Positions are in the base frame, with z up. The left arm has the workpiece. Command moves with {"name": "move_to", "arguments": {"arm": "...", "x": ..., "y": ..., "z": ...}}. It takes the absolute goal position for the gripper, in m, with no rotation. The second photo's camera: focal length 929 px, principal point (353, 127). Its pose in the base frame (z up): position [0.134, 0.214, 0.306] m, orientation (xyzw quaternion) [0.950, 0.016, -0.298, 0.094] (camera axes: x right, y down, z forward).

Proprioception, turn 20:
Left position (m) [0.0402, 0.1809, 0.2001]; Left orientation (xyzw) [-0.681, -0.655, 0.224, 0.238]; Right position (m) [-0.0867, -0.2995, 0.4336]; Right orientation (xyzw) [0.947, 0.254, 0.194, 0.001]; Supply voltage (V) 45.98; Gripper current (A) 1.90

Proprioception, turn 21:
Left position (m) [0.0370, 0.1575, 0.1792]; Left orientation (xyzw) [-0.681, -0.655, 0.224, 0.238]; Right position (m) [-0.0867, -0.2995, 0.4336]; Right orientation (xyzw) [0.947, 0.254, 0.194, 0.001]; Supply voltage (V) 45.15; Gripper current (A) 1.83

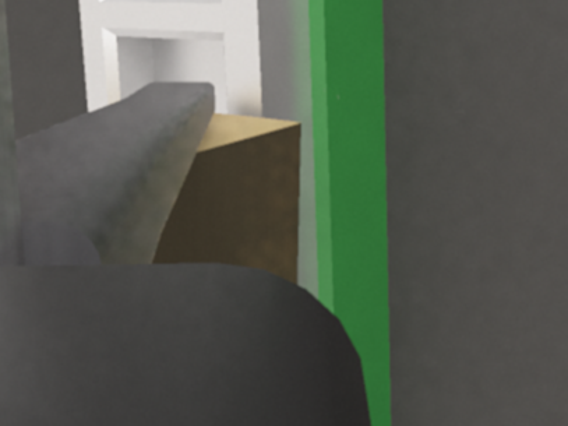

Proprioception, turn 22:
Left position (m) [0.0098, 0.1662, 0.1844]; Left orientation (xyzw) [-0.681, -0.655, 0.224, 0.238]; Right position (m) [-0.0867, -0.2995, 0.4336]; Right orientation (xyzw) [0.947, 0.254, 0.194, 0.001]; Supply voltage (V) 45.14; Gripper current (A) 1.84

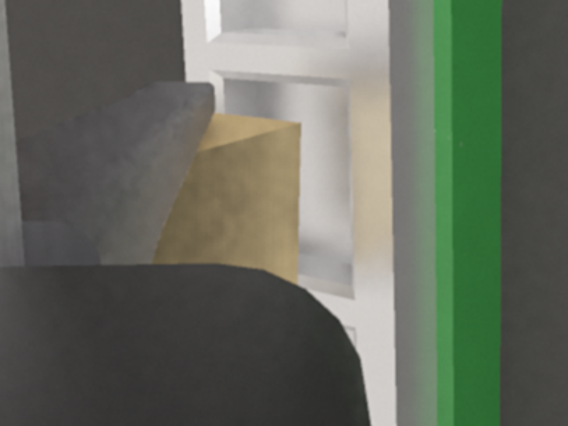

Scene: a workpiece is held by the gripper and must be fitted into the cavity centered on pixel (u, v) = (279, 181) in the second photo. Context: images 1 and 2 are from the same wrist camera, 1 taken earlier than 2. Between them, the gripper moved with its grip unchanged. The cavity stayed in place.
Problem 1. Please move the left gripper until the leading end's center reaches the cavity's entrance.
{"name": "move_to", "arguments": {"arm": "left", "x": 0.0114, "y": 0.1685, "z": 0.1735}}
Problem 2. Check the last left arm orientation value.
[-0.681, -0.655, 0.224, 0.238]
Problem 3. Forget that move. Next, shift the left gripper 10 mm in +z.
{"name": "move_to", "arguments": {"arm": "left", "x": 0.0098, "y": 0.1662, "z": 0.1944}}
